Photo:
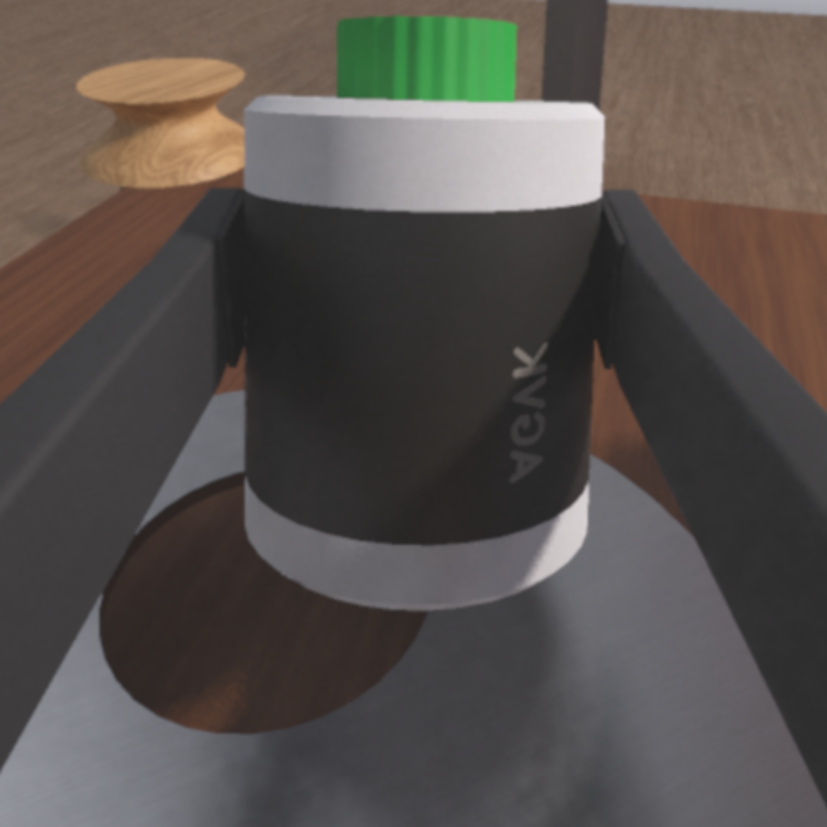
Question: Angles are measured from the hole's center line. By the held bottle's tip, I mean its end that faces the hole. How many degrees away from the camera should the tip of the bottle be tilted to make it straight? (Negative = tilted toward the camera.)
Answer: 17°
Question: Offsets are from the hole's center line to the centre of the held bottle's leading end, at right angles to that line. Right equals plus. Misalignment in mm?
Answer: 25.4 mm
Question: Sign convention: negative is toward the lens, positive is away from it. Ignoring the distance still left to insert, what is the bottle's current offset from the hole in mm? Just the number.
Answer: -5.7
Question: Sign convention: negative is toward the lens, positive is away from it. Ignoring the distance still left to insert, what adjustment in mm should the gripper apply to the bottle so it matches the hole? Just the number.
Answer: 5.7
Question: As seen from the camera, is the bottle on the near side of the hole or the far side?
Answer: near
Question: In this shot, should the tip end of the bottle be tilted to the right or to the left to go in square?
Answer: It should be tilted to the right.
